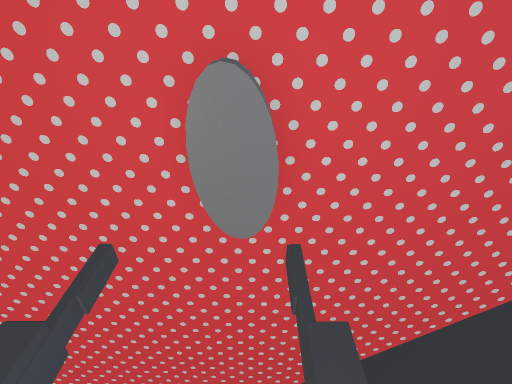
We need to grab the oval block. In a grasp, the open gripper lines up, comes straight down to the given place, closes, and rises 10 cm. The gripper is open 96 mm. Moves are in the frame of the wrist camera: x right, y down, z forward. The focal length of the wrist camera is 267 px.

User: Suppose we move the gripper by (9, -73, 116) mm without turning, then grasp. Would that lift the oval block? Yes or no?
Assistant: Yes
